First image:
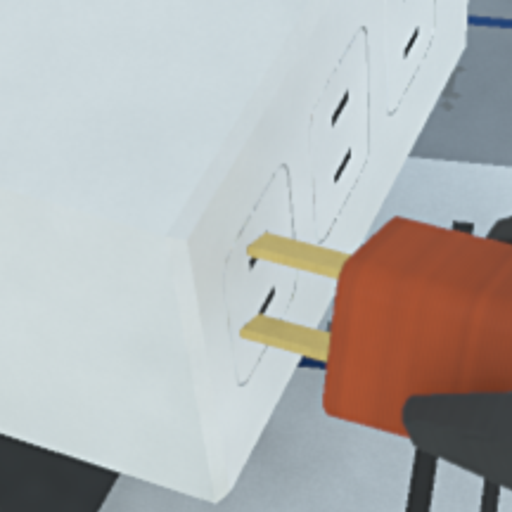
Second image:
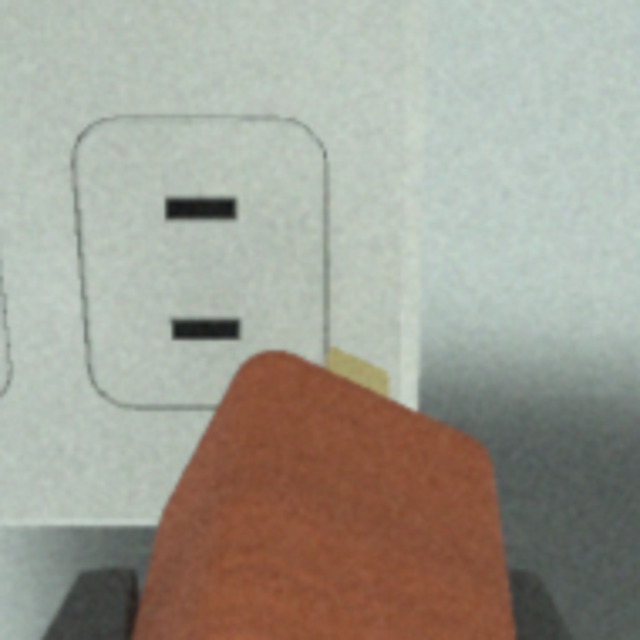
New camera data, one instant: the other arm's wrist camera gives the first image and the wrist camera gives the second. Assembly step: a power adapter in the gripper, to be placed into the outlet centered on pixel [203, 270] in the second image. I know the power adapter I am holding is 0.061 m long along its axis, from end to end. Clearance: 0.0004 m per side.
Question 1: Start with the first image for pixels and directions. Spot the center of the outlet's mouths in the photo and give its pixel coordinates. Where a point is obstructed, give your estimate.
(262, 278)
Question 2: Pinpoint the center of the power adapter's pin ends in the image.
(250, 284)
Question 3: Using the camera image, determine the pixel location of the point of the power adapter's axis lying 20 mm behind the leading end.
(379, 319)
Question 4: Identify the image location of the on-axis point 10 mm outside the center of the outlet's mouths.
(321, 295)
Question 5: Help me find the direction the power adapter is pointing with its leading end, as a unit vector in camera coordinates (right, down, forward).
[-0.94, -0.29, 0.20]
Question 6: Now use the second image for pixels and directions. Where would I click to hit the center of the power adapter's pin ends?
(327, 413)
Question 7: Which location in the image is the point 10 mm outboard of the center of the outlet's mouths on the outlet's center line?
(195, 306)
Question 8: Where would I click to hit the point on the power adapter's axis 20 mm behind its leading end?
(322, 513)
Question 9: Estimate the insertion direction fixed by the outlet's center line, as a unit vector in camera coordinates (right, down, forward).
[0.01, -0.46, 0.89]
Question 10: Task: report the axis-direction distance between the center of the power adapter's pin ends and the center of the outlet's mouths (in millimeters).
4.7
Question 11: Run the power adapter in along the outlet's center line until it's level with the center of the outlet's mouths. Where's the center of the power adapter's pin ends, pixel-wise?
(328, 394)
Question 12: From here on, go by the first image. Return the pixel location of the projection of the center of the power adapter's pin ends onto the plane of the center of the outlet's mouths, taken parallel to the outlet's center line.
(220, 275)
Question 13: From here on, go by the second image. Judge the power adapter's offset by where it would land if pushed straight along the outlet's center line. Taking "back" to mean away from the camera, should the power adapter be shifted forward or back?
forward
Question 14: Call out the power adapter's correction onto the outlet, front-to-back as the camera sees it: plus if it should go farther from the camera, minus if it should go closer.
-12.0 mm
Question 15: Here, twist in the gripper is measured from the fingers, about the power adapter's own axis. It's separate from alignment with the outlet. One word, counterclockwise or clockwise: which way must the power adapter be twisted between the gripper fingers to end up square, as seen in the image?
counterclockwise
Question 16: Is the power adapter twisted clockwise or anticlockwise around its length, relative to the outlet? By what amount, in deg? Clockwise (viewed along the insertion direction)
27° clockwise
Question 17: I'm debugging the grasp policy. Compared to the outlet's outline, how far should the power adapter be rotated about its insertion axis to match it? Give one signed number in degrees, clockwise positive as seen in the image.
-27°
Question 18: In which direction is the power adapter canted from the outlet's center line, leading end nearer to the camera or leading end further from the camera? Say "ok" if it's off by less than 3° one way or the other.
ok
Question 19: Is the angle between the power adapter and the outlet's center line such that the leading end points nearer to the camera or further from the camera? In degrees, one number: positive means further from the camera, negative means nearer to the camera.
-1
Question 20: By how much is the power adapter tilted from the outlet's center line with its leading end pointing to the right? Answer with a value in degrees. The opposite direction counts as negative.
1
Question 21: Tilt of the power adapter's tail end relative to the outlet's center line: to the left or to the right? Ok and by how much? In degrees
1° left
